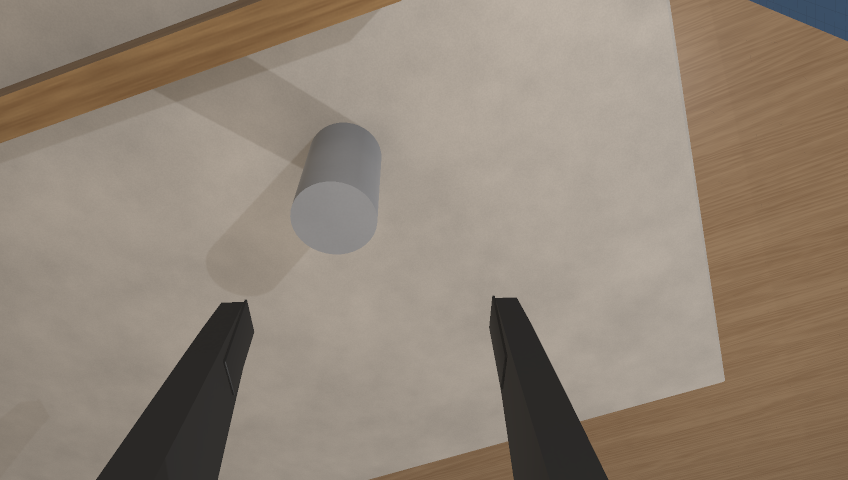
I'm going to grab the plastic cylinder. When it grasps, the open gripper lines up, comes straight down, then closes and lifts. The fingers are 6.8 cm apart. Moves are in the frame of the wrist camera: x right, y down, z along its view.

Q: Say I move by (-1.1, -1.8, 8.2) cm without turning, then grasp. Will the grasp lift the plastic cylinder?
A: No.

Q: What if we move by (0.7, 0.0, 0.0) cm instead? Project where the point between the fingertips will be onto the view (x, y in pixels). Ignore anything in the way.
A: (396, 313)

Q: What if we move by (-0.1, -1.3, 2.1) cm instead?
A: (375, 265)

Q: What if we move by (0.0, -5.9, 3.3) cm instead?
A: (380, 128)

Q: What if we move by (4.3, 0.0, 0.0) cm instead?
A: (521, 313)
